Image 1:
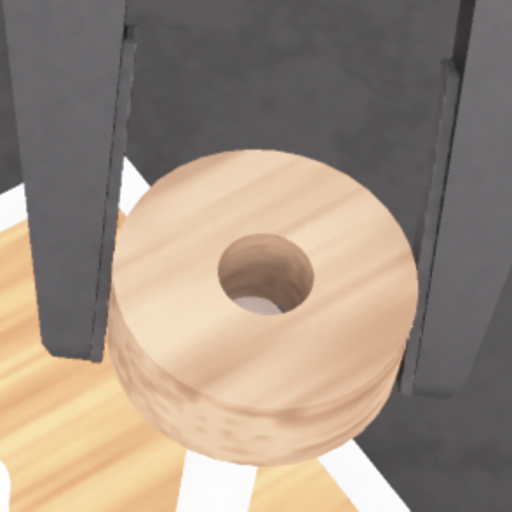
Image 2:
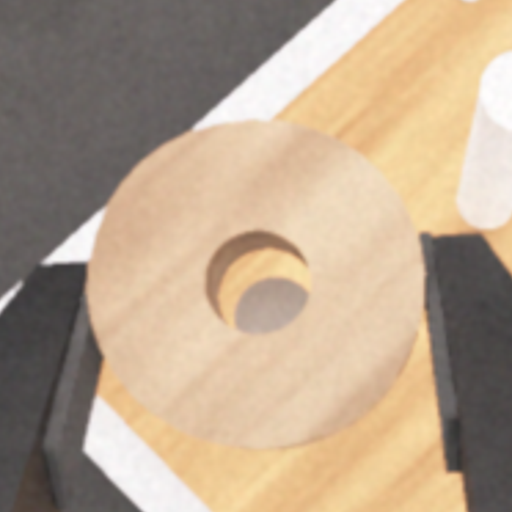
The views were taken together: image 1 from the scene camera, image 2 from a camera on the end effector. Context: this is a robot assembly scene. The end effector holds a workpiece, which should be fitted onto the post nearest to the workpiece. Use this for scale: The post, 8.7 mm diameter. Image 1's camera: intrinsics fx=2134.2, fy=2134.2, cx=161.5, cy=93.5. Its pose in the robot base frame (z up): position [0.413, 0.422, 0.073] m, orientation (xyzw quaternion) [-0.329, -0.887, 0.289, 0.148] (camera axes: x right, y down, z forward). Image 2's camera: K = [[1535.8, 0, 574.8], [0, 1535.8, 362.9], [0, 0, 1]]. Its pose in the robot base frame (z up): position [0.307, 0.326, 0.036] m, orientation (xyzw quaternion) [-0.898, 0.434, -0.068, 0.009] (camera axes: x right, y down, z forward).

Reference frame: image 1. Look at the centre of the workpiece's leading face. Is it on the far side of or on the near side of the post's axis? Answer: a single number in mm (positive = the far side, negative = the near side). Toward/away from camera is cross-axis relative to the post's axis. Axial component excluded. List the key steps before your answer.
Leading end at [253, 336], post at [248, 327]
Gap along the axis ≈ 1.5 mm
Pushed straight on, it lands at [251, 343]
Its miss has a component of 14.8 px to the near side
Scale that way ≈ 7.77 px/mm
Offset = 14.8 / 7.77 = 1.9 mm
Answer: -1.9
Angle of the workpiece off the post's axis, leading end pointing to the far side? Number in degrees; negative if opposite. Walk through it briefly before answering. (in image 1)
Leading end at [253, 336]
10 mm back along its center line: [263, 286]
If it were straight, that would be at [263, 286]
The difference has a component of 0.0 px to the near side
At about 7.97 px/mm, that's 0.0 / 7.97 = 0.0 mm
Its rear end leans asin(0.0 / 10) = 0° that way
Answer: 0
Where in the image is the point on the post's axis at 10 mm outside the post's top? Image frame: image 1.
[257, 278]
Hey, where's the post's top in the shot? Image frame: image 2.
[276, 317]
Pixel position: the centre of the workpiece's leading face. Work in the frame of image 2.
[268, 297]
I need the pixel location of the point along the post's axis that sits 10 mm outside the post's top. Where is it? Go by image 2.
[268, 306]
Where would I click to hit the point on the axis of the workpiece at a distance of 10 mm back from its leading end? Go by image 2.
[260, 285]
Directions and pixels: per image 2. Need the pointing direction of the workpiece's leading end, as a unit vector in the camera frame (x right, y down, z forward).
[-0.12, 0.08, 0.99]
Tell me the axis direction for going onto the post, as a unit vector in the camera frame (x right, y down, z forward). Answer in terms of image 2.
[-0.12, 0.08, 0.99]
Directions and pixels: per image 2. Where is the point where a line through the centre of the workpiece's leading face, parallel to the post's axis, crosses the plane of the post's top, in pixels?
[269, 299]
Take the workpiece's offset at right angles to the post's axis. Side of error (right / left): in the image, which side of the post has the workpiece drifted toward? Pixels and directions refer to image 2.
Left
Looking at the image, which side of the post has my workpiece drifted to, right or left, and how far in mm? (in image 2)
Left, 0.7 mm
